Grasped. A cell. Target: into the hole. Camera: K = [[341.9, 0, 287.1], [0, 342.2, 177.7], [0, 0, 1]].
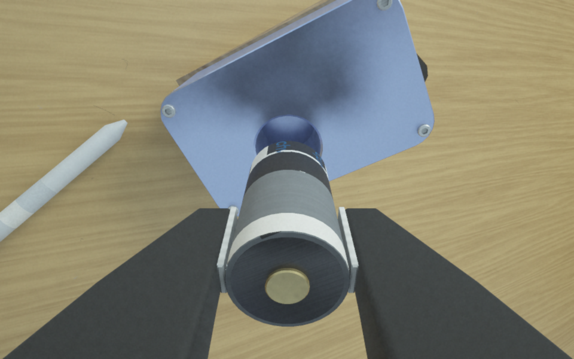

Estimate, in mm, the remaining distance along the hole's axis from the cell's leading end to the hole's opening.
24.8 mm

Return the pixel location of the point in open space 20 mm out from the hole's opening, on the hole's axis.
x=288, y=170

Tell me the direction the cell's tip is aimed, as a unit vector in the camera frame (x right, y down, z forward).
[0.01, -0.45, 0.90]

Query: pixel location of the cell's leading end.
x=288, y=176

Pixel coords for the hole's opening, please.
x=288, y=148

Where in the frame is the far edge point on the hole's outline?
x=288, y=177
